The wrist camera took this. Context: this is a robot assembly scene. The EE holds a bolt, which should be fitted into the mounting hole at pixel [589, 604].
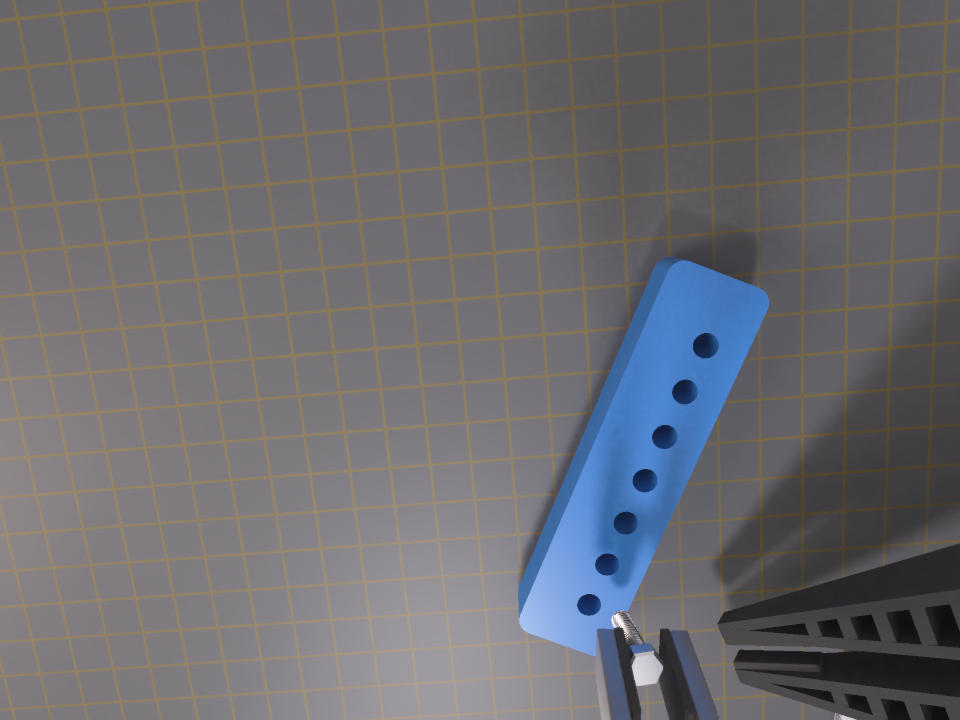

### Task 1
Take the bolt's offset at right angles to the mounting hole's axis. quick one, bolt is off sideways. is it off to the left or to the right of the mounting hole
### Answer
to the right
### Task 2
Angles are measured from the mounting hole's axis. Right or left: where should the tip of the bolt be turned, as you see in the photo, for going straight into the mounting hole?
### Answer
right
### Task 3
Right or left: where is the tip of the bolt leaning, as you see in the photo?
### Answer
left
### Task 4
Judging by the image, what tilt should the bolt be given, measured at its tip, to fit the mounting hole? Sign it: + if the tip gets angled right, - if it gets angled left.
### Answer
5°
